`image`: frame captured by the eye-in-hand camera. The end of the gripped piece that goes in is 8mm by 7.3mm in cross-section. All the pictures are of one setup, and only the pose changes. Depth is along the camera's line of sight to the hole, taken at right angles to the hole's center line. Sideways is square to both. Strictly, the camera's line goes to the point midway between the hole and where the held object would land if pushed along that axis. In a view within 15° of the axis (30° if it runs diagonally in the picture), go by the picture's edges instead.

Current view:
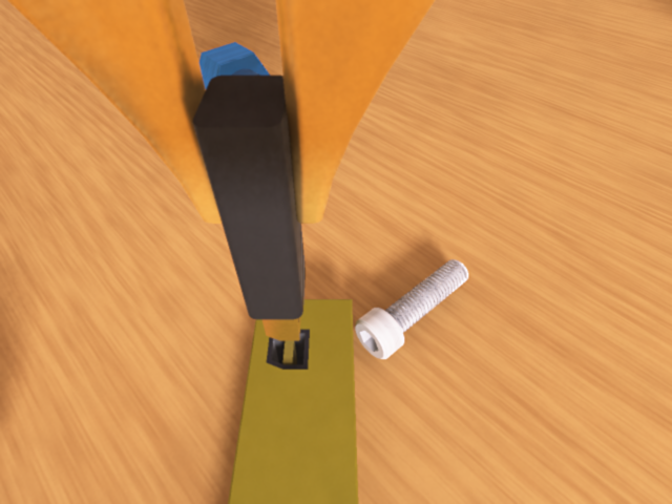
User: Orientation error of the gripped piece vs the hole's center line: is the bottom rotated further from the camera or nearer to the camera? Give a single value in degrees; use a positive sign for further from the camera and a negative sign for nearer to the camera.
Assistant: 0
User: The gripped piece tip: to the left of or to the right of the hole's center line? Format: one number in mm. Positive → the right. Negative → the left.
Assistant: 0
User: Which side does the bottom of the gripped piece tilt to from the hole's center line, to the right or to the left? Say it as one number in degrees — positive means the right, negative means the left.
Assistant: 0
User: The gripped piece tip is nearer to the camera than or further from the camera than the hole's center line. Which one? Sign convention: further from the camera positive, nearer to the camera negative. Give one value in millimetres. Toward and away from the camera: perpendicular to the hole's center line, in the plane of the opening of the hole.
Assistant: 0
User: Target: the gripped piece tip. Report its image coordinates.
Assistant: x=284, y=324
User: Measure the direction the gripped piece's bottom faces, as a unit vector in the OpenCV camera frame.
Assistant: [0.00, 0.66, 0.75]

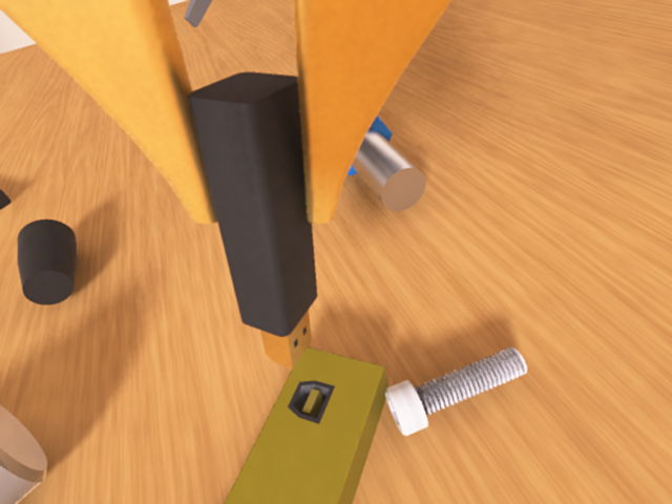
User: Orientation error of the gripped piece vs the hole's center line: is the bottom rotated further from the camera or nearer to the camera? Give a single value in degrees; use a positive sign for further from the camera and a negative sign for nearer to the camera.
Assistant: -2
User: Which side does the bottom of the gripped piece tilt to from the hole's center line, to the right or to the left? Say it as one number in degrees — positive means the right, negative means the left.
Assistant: -10
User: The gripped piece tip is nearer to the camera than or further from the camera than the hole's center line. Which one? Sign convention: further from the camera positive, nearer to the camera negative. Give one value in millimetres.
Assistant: -4
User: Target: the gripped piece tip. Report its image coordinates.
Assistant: x=287, y=349
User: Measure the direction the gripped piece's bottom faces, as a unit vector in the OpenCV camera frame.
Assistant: [0.03, 0.80, 0.60]

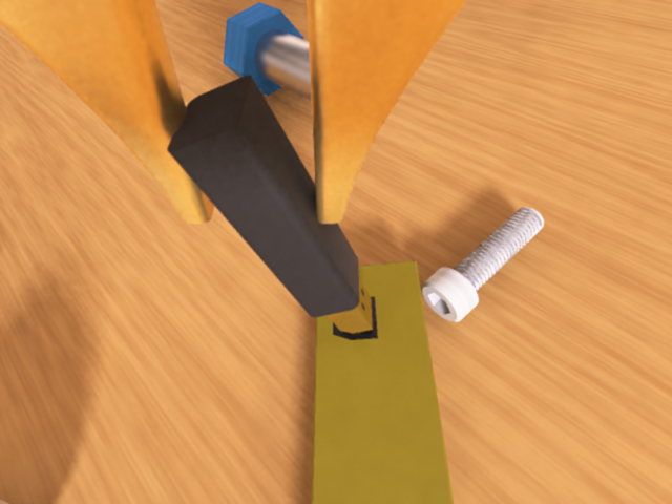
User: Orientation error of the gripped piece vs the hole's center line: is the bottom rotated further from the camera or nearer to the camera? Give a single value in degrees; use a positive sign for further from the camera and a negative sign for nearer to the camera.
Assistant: -6
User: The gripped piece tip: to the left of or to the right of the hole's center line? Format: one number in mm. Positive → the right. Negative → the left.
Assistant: 0
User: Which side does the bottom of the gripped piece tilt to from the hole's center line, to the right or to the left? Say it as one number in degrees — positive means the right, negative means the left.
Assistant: 13
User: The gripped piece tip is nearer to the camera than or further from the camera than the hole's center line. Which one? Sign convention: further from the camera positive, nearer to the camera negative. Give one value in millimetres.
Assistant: -2
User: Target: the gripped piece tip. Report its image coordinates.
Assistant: x=356, y=316
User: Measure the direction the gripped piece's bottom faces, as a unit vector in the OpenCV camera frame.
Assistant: [0.38, 0.60, 0.70]

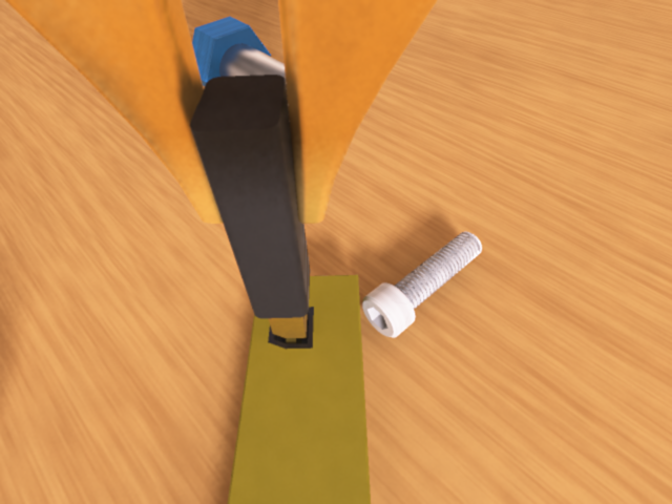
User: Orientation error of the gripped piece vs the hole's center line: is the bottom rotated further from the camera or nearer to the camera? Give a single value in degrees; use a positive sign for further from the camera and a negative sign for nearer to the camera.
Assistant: 0
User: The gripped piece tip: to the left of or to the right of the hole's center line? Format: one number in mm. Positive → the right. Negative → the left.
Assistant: 0
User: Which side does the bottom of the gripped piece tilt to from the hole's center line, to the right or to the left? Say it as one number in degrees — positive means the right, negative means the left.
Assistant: 0
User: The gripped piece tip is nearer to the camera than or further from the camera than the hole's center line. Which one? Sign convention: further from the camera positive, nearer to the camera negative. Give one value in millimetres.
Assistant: 0
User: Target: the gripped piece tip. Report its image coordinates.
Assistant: x=290, y=322
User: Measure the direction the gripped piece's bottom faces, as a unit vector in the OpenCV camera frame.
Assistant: [0.03, 0.65, 0.76]

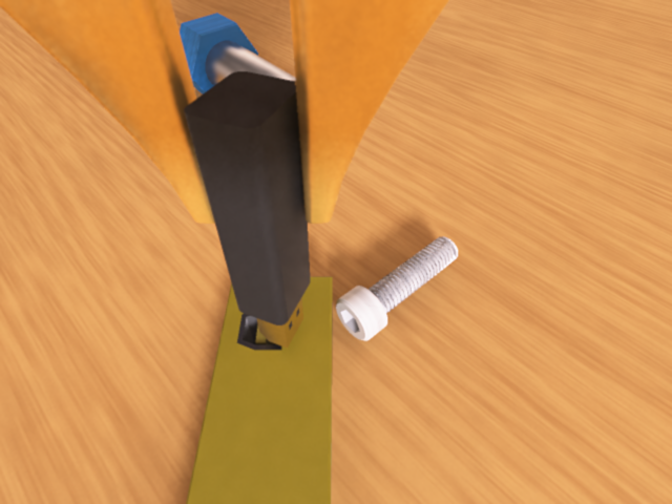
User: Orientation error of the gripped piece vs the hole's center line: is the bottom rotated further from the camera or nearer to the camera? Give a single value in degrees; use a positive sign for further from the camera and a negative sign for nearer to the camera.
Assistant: -2
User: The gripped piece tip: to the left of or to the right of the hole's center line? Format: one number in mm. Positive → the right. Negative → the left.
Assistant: 4
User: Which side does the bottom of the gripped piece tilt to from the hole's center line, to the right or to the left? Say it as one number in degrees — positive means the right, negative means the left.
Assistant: -1
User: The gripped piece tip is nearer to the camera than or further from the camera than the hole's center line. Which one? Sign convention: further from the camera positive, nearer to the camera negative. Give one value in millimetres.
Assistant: -2
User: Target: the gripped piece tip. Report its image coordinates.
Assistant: x=280, y=328
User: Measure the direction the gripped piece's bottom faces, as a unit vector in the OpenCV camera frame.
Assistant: [-0.01, 0.68, 0.73]

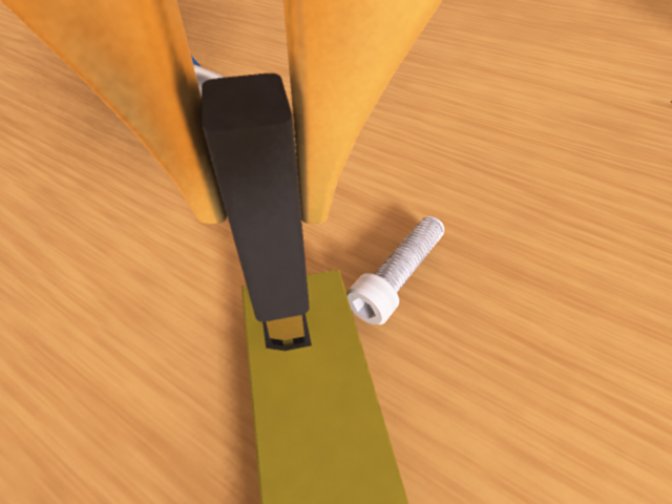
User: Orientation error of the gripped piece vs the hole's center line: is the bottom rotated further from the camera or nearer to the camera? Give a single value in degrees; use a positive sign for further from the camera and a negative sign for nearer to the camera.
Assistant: 0
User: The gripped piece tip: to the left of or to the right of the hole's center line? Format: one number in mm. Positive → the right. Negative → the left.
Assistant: 0
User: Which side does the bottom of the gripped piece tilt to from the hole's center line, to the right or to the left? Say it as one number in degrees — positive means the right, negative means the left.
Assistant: 0
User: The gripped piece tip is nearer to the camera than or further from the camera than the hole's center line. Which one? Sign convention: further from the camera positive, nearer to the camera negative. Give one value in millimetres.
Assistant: 0
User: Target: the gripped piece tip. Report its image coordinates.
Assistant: x=285, y=324
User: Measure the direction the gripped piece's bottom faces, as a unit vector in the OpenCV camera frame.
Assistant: [0.00, 0.66, 0.75]

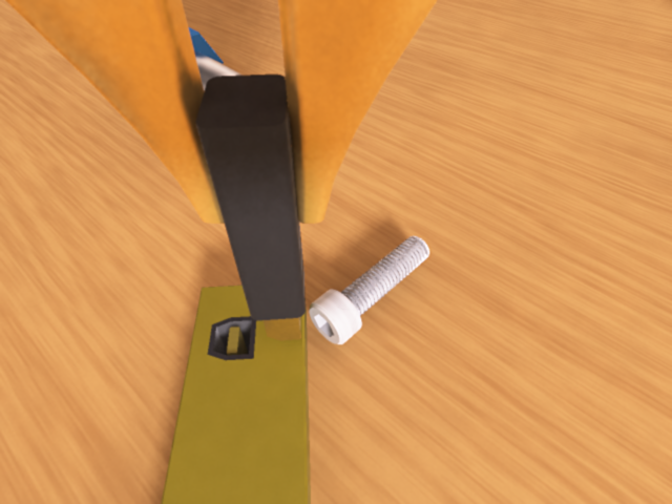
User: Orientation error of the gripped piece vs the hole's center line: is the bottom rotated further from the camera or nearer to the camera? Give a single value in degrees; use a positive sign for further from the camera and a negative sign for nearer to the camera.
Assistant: 0
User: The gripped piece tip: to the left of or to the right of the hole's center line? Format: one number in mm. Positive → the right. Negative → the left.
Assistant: 11
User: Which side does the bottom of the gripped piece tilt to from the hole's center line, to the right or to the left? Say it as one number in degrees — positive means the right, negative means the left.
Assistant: 0
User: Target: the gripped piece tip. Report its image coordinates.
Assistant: x=284, y=324
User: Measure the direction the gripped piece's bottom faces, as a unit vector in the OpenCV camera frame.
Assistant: [0.00, 0.66, 0.75]
